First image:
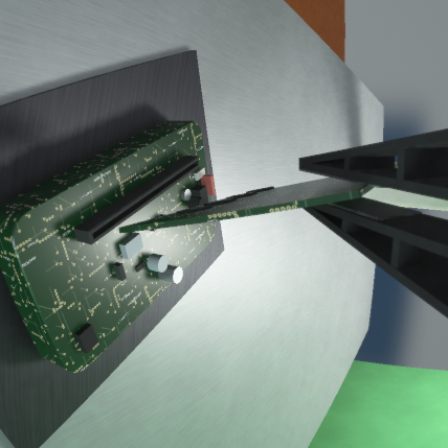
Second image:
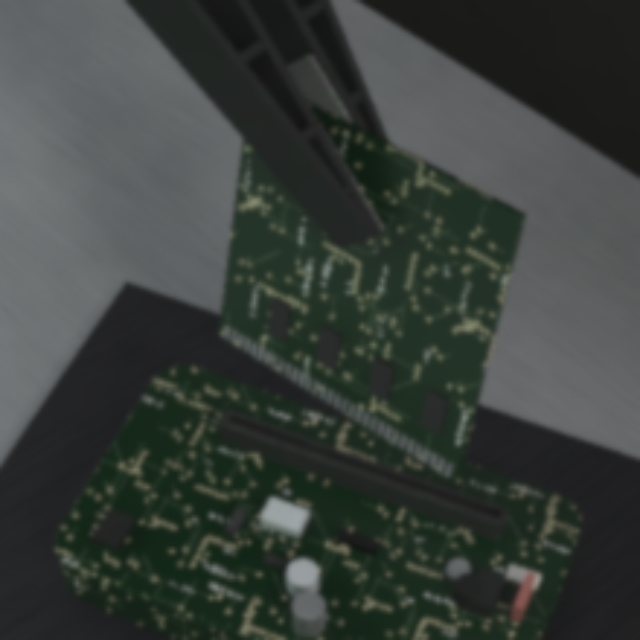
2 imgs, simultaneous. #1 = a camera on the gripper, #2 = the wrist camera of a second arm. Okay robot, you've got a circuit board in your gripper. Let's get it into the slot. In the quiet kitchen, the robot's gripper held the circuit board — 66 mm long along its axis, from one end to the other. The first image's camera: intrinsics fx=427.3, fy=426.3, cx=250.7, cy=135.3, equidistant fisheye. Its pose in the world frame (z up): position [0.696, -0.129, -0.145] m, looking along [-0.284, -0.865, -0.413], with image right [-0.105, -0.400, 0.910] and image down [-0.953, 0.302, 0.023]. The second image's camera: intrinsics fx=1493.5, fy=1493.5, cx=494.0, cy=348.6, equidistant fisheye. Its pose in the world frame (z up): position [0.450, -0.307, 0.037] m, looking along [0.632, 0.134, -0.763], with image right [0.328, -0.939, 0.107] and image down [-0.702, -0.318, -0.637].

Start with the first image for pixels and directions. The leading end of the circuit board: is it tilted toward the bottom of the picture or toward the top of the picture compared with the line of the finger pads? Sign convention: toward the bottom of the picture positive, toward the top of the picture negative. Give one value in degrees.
+14.1
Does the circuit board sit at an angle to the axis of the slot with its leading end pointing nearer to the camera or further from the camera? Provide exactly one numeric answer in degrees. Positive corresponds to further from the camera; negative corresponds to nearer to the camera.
+6.2
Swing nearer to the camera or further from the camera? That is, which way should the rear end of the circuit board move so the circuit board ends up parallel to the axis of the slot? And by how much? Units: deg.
6.2° further
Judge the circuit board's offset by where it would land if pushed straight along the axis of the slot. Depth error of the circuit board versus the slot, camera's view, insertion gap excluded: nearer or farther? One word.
nearer
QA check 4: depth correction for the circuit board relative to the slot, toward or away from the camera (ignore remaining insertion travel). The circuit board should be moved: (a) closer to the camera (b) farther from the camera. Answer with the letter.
b
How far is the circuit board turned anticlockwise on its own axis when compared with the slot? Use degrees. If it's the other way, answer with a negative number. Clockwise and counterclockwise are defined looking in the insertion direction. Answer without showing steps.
-16.6
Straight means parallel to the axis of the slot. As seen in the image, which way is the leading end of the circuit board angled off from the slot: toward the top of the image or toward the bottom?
bottom
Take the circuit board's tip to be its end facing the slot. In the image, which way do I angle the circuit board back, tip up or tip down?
Tip up
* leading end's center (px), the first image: (188, 210)
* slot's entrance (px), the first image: (153, 194)
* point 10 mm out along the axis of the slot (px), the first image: (175, 196)
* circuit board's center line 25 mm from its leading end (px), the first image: (253, 200)
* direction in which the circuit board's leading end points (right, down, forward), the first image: [-0.86, 0.22, 0.45]
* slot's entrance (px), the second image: (362, 465)
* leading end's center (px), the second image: (333, 404)
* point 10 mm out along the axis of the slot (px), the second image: (363, 439)
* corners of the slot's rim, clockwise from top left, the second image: (234, 415), (498, 509), (495, 517), (230, 421)
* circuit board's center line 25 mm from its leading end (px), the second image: (350, 312)
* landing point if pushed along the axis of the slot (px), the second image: (331, 458)
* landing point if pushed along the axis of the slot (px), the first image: (142, 204)
